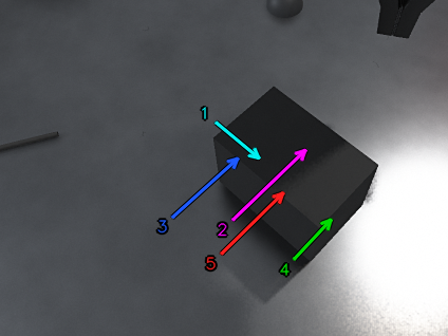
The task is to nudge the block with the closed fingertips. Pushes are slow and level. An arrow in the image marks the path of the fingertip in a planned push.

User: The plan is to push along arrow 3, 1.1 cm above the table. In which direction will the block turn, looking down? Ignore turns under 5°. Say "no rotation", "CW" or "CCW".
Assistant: CW
